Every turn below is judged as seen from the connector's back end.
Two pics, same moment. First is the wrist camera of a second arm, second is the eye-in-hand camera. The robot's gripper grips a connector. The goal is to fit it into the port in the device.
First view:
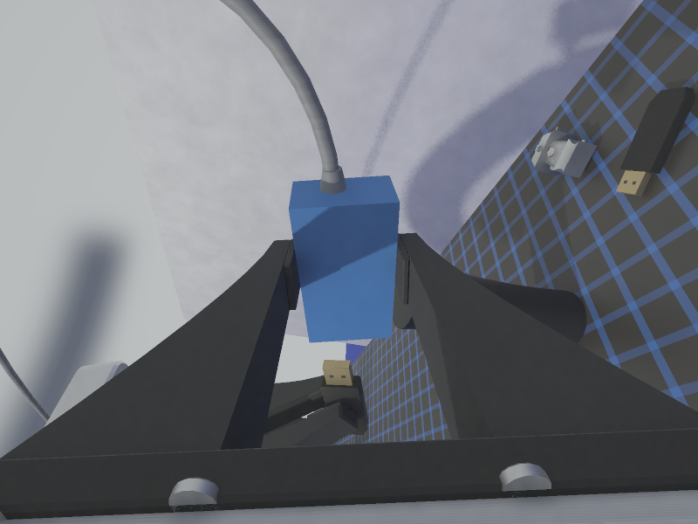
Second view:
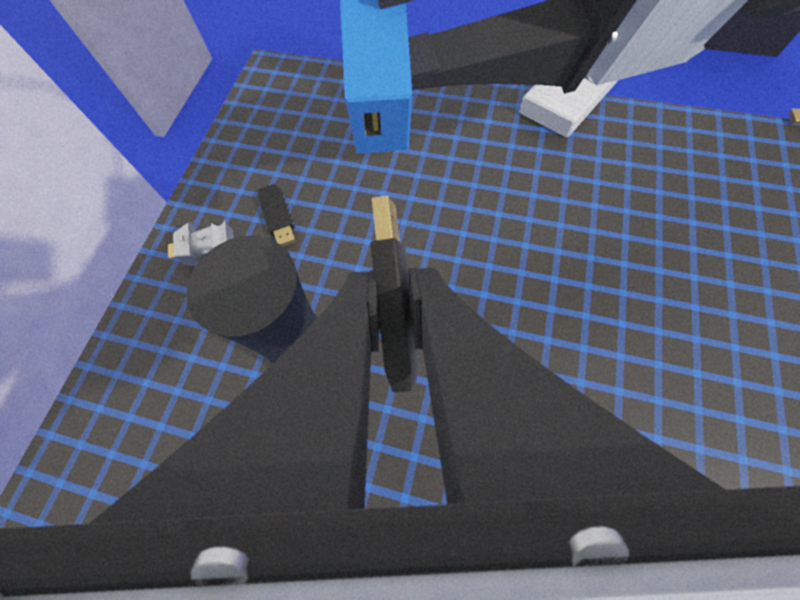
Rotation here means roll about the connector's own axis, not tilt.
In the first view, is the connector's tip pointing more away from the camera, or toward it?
Toward

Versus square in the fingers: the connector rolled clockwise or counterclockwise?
Counterclockwise
